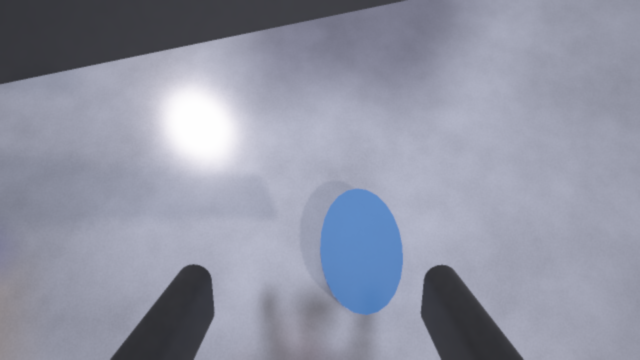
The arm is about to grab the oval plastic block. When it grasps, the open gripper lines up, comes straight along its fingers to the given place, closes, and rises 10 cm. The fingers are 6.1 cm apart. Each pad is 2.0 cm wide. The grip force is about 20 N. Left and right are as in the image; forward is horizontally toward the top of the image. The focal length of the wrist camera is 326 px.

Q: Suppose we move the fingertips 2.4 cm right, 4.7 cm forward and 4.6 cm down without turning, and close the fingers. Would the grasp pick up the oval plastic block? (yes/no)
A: no

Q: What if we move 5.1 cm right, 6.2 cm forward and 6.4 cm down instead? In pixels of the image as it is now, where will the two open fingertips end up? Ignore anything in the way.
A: (356, 177) and (468, 177)

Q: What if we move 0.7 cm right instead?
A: (237, 293) and (444, 294)
